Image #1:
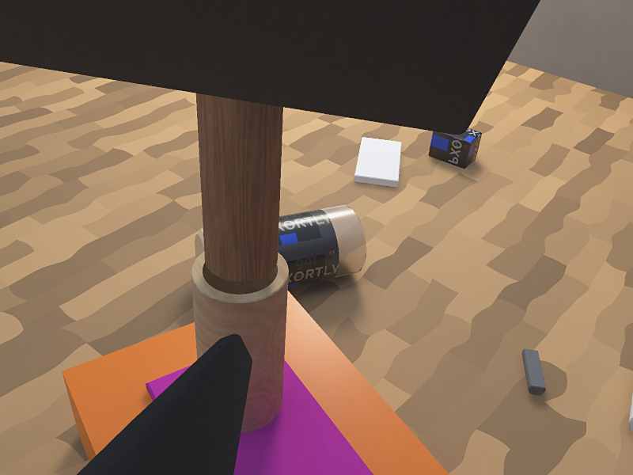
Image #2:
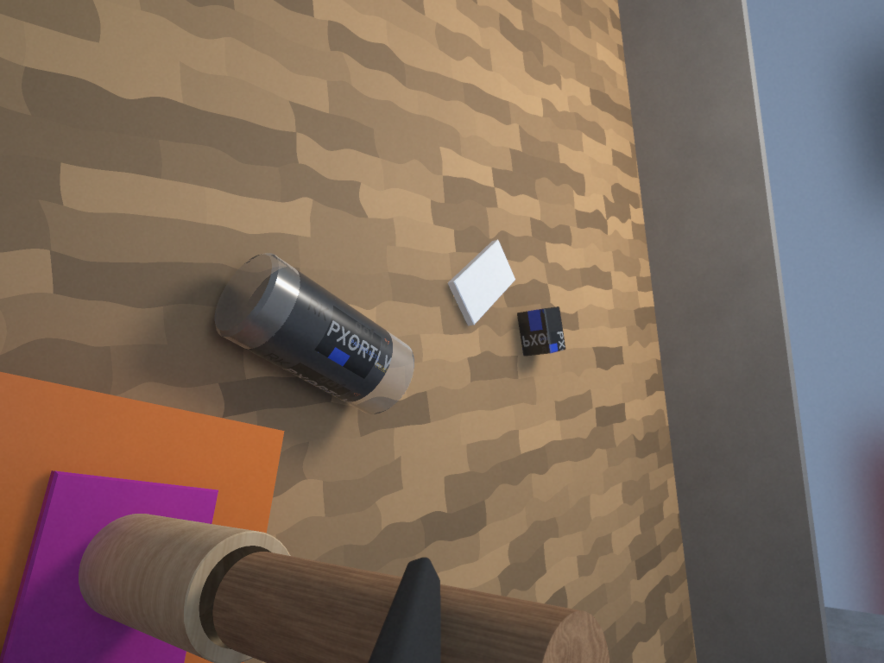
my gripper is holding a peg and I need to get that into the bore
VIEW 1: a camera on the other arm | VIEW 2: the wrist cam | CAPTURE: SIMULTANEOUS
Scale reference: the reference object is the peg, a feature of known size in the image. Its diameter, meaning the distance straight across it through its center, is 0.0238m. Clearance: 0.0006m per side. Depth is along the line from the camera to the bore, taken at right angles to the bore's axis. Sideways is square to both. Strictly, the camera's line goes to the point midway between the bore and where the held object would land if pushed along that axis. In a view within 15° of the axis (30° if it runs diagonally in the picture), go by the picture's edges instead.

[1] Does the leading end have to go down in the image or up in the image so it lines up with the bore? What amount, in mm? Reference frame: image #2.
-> 0.3 mm up
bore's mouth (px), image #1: (240, 269)
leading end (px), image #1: (241, 257)
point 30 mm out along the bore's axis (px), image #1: (239, 193)
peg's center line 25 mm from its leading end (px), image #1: (240, 193)
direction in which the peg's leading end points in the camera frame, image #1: [-0.07, 0.80, 0.59]
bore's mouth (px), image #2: (244, 596)
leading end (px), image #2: (256, 600)
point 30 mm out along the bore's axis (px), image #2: (317, 616)
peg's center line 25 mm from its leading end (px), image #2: (318, 618)
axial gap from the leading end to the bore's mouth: 5.0 mm
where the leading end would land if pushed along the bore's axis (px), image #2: (245, 597)
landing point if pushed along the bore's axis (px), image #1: (241, 269)
